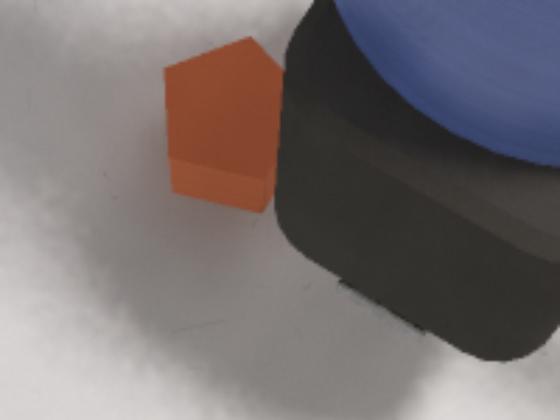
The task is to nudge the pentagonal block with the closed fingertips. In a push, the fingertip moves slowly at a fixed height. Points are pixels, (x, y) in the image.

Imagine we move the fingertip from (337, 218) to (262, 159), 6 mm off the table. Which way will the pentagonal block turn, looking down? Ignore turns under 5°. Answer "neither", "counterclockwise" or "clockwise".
neither
